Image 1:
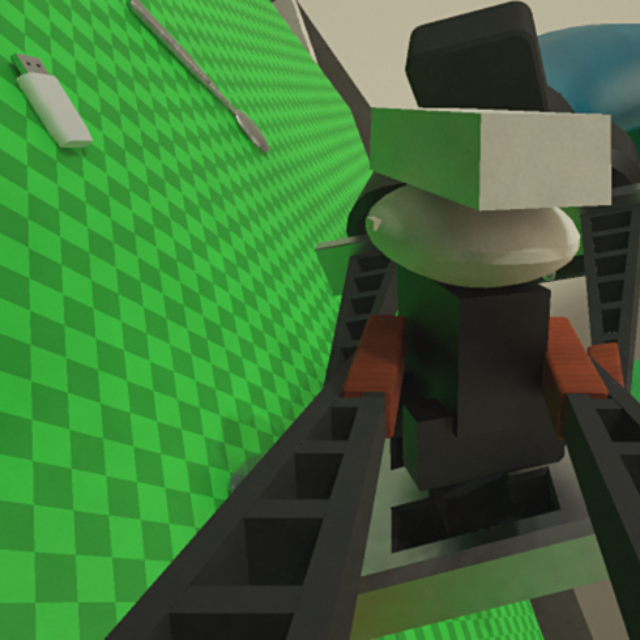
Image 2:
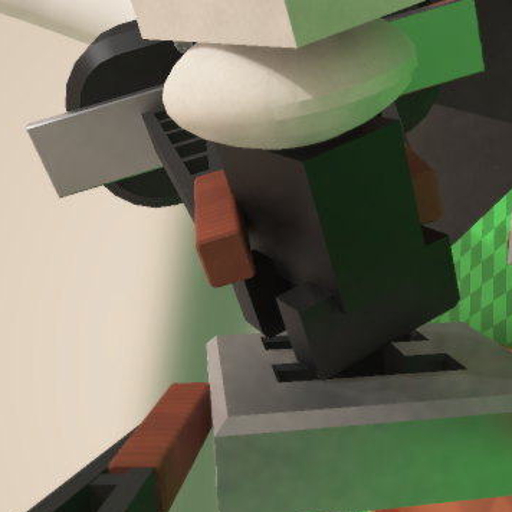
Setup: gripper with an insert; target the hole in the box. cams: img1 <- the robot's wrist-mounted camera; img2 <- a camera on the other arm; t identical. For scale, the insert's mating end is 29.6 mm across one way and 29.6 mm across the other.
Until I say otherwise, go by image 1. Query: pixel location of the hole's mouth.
(466, 468)
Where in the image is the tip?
(463, 441)
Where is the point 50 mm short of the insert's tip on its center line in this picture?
(468, 193)
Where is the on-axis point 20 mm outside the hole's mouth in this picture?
(441, 396)
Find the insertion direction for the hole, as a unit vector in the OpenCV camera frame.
[0.24, 0.81, 0.53]
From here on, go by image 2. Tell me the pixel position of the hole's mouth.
(354, 351)
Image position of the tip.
(349, 316)
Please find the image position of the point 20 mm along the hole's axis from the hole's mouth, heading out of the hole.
(354, 244)
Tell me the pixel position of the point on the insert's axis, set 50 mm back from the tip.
(270, 31)
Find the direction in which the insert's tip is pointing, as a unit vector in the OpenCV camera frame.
[0.23, 0.81, 0.54]
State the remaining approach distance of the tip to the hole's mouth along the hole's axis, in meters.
0.0069 m
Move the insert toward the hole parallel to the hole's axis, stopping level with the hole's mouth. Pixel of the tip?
(349, 352)
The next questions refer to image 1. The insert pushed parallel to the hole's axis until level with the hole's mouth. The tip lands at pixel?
(471, 464)
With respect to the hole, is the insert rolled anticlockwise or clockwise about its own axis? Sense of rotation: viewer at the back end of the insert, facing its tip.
Anticlockwise
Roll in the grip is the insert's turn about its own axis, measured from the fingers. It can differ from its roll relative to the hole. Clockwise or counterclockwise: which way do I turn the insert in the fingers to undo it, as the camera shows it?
clockwise
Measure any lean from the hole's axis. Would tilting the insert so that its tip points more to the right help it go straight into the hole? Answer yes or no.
yes
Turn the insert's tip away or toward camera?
away
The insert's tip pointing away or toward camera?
toward
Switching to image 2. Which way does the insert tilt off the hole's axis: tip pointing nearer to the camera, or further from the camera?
Further
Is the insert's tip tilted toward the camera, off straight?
No.
